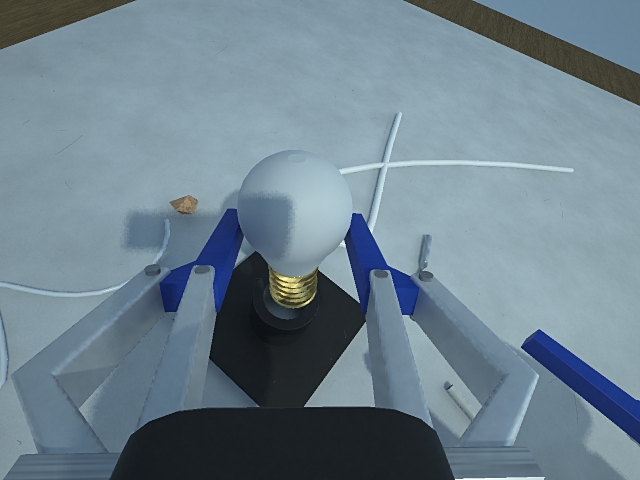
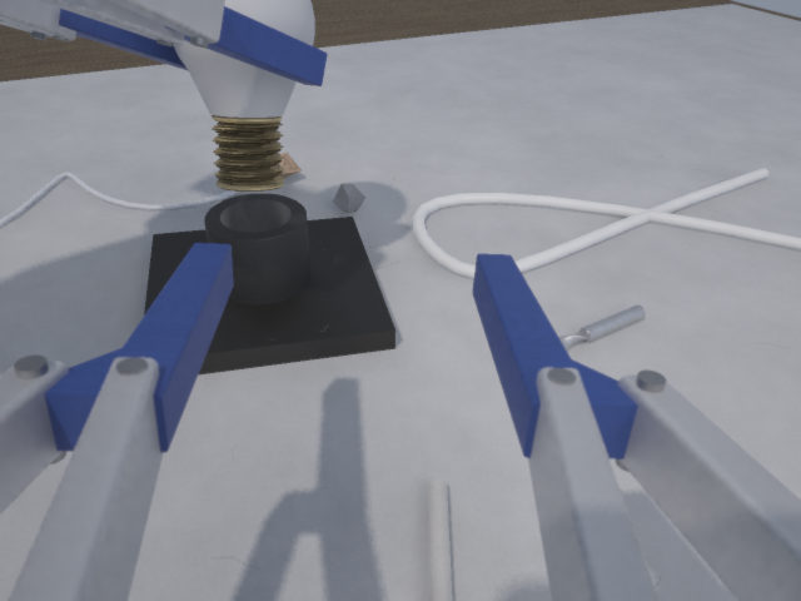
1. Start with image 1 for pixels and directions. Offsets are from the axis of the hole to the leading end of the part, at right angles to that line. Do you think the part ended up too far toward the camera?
Yes
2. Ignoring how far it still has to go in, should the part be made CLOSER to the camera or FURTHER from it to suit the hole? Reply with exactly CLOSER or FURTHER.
FURTHER
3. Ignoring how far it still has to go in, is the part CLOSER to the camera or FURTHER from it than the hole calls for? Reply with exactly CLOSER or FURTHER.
CLOSER
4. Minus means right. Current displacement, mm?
-2 mm
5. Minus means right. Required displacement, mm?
2 mm
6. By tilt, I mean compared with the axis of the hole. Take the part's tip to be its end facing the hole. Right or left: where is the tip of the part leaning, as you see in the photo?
right
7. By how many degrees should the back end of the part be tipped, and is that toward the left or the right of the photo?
12°, toward the right.
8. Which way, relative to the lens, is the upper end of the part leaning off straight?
Away from the lens
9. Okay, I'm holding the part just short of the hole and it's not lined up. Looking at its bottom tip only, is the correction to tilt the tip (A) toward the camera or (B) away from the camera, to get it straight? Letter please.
B
